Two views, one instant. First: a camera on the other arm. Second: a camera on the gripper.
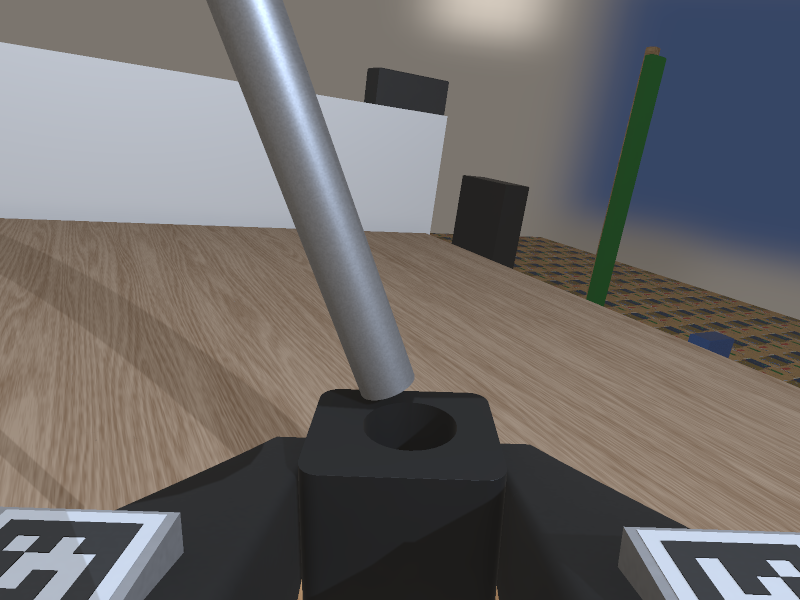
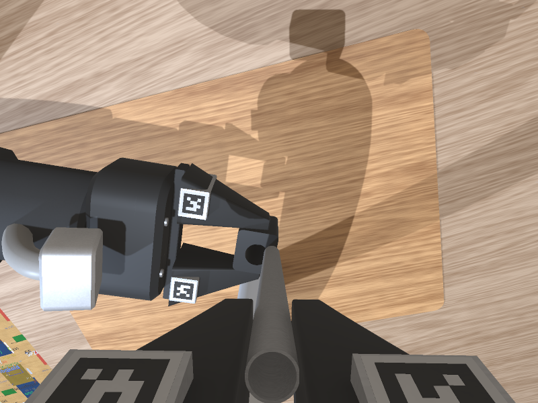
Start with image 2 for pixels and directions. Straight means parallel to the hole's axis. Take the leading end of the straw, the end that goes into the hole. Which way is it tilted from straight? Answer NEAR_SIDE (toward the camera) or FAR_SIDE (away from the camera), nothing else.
FAR_SIDE

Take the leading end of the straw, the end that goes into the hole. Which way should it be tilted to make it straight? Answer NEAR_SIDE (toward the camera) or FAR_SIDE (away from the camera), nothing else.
NEAR_SIDE

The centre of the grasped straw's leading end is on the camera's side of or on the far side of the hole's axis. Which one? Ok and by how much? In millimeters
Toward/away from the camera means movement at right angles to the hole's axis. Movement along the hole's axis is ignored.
camera's side, 3 mm

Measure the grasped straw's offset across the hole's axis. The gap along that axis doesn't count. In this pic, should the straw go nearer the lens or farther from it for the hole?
Farther
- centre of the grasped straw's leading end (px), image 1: (387, 384)
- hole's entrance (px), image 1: (409, 424)
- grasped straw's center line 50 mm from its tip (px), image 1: (276, 84)
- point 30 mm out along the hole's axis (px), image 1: (415, 234)
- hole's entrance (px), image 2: (256, 254)
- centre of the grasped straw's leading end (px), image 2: (271, 253)
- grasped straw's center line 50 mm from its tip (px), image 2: (271, 266)
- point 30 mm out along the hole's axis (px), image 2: (254, 279)
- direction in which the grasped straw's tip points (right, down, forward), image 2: [0.01, 0.01, 1.00]
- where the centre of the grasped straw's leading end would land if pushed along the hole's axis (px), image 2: (271, 251)
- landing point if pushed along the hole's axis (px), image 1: (387, 397)
